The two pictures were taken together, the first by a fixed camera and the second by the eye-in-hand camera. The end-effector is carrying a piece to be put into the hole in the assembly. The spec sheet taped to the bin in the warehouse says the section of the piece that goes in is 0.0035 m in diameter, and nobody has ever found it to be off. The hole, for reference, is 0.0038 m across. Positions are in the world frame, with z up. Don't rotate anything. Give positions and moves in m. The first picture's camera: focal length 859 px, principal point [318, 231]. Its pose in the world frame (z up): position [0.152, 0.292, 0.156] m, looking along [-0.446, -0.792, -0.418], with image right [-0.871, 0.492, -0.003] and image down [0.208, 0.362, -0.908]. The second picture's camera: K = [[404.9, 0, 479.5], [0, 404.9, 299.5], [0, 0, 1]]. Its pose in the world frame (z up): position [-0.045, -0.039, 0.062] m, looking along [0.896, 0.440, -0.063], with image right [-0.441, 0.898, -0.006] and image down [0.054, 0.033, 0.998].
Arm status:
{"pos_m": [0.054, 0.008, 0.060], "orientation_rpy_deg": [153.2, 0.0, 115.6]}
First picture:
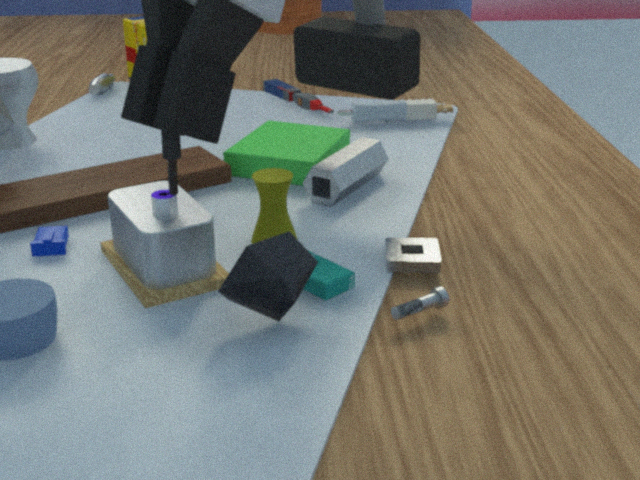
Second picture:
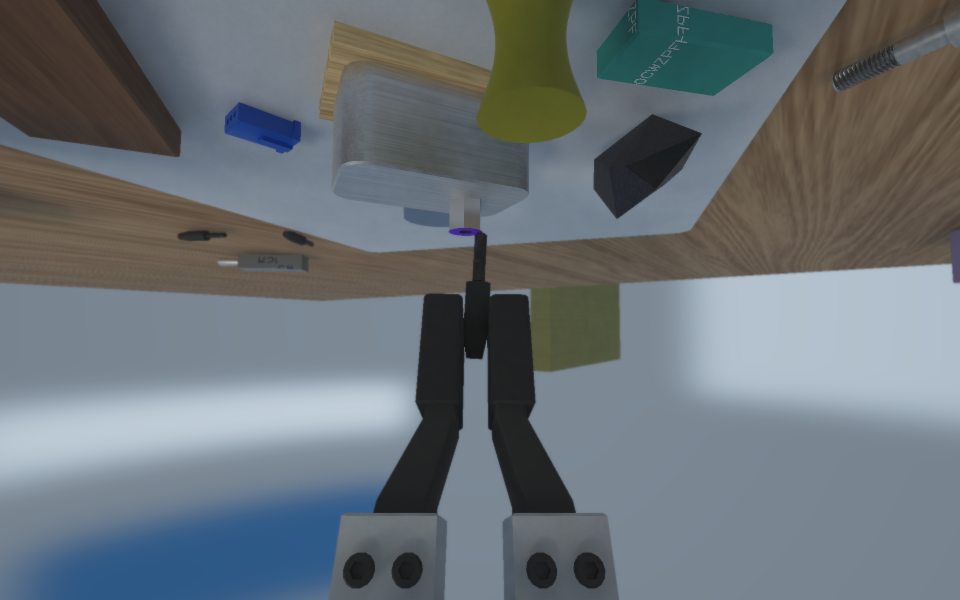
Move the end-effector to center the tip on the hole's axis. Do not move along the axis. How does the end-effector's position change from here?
[0.003, -0.004, 0.000]
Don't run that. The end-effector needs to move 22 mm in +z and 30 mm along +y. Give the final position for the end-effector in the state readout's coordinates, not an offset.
[0.054, 0.038, 0.082]
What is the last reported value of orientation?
[153.2, 0.0, 115.6]
